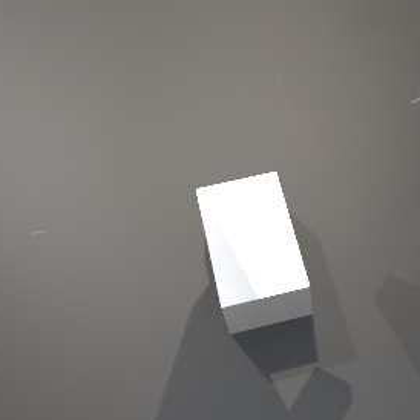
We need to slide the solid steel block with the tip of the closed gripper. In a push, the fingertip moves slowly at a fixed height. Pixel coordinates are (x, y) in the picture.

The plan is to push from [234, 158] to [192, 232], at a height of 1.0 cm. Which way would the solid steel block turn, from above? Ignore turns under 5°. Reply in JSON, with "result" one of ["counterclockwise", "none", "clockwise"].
{"result": "counterclockwise"}

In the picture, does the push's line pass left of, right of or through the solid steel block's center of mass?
Left of it
